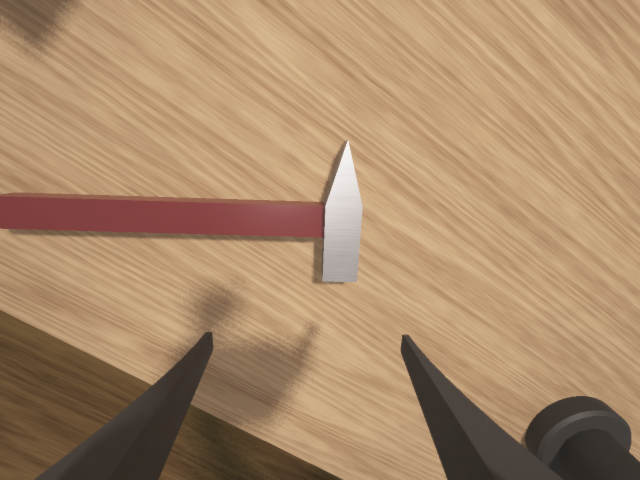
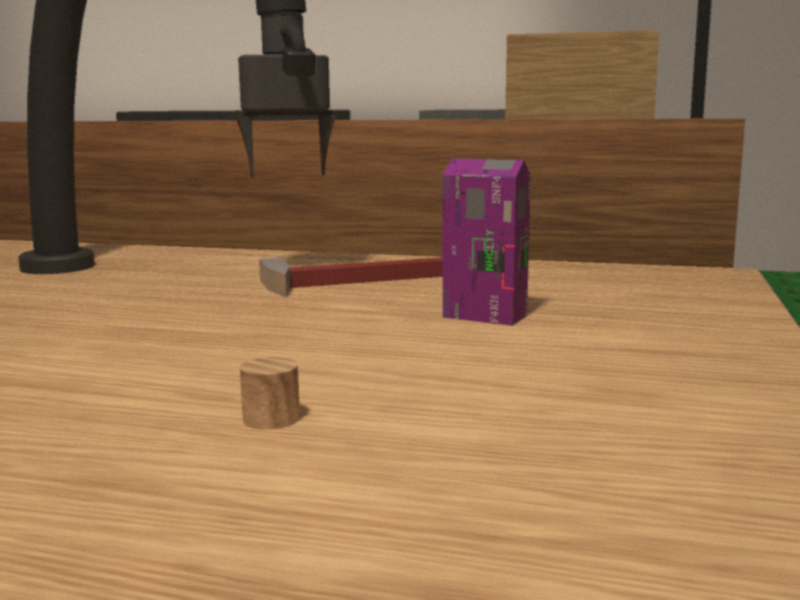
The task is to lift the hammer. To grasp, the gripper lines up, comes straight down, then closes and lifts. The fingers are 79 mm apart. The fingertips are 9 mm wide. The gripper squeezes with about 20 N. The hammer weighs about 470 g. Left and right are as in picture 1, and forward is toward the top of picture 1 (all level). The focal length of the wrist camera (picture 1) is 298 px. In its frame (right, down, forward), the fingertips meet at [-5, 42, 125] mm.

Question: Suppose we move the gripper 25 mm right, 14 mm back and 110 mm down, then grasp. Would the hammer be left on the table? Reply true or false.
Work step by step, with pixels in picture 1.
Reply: Open fingertips: [291, 270] and [391, 271]
Their height above the table: 11 mm
Way in: clear.
The fingers overlap it by 15 mm from their tips.
Width at the pads: 25 mm
Once gripped, the pads press on it head-on.
Weight: about 470 g
Center of mass: [317, 223], 43 mm horizontally from the middle of where it's gripped
The pads can hold that.
Answer: false

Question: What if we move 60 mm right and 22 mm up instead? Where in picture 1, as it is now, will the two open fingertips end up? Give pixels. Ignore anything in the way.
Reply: [364, 375] and [583, 376]

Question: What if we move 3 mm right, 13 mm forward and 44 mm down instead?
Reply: [242, 271] and [386, 274]

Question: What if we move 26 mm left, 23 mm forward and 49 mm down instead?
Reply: [189, 250] and [333, 253]

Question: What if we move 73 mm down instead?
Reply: [248, 272] and [369, 274]
